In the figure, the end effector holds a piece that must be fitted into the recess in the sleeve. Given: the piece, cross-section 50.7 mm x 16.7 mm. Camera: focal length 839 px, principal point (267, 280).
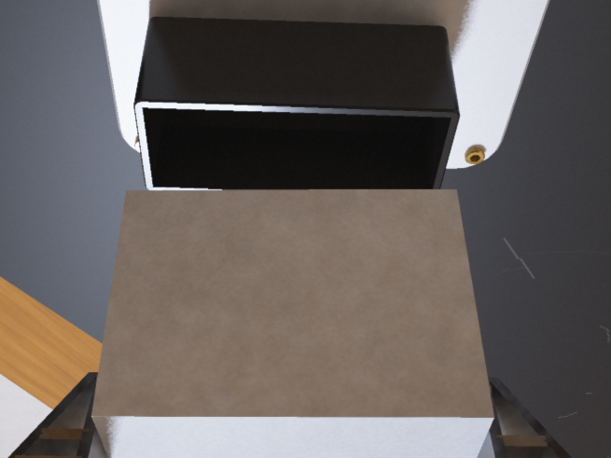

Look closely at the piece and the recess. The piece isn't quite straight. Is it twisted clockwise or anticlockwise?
anticlockwise
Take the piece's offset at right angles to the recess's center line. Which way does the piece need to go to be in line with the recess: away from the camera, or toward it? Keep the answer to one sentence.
It needs to go away from the camera.
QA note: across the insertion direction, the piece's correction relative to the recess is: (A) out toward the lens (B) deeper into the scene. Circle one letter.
B
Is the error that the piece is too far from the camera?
No
